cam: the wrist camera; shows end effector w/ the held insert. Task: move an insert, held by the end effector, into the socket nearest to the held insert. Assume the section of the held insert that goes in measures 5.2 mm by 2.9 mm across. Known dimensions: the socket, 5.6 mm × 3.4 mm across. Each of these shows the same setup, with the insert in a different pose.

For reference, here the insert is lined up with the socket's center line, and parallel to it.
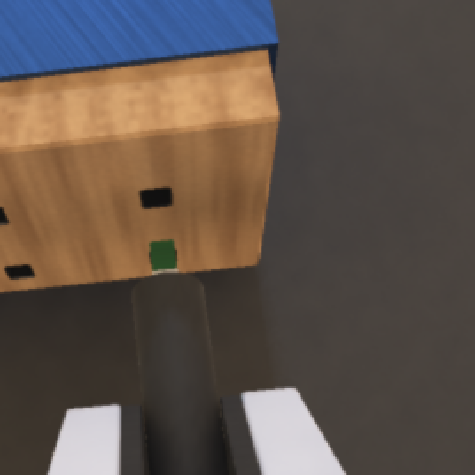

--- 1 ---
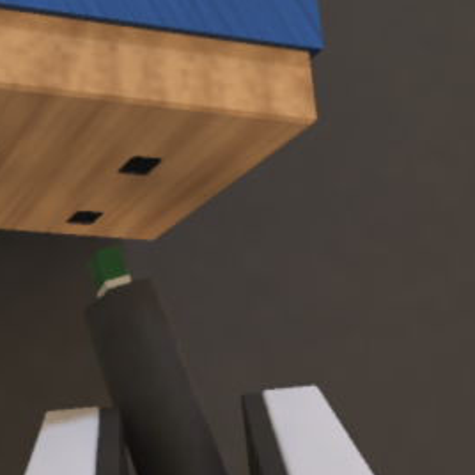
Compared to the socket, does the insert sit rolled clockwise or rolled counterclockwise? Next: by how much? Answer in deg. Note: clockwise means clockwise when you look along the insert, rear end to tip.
7° counterclockwise
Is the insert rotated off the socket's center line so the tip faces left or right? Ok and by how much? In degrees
18° left
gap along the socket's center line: 11 mm

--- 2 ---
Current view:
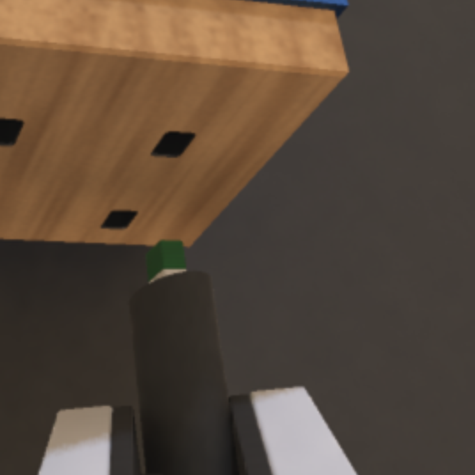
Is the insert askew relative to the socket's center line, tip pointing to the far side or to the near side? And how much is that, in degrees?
2° to the near side
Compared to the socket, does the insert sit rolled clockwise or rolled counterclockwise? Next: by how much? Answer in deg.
1° clockwise
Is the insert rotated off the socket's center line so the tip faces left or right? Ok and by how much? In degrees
0°
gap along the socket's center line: 10 mm

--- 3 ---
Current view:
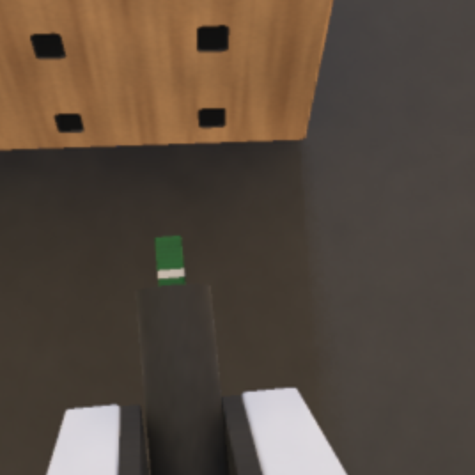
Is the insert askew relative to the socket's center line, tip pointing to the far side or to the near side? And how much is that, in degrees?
14° to the near side
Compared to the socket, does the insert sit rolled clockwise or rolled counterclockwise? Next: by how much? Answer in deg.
0°
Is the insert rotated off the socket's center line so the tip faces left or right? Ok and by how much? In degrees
4° left
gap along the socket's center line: 25 mm

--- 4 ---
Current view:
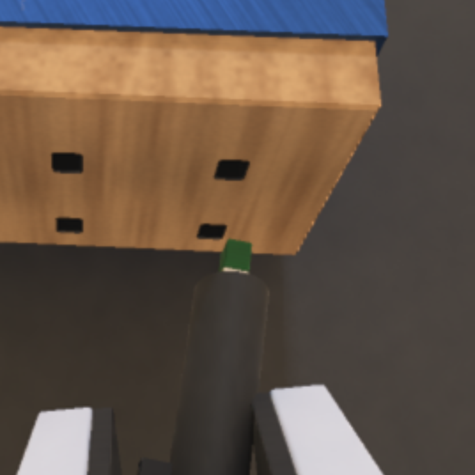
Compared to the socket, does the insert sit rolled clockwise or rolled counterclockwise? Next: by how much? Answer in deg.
1° clockwise
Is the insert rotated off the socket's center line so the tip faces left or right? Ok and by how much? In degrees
8° right
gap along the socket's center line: 11 mm
